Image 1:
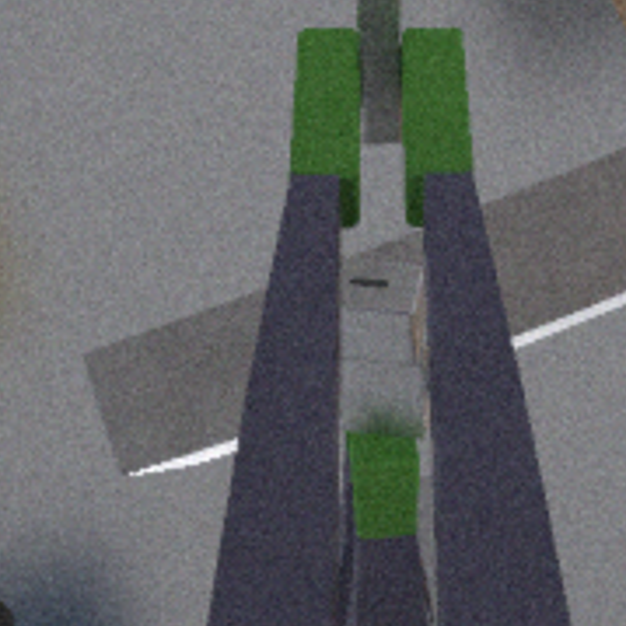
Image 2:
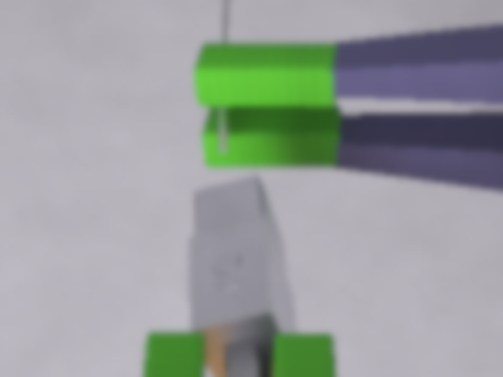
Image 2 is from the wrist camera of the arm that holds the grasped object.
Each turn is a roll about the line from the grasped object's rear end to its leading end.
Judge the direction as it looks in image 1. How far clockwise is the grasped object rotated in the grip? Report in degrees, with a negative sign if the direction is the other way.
17

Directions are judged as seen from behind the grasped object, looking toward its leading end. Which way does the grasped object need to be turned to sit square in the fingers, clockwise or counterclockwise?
clockwise

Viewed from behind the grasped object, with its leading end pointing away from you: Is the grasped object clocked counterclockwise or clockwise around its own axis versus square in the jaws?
counterclockwise

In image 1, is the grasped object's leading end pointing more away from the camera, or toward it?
toward

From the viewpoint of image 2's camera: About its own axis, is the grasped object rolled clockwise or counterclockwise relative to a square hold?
counterclockwise
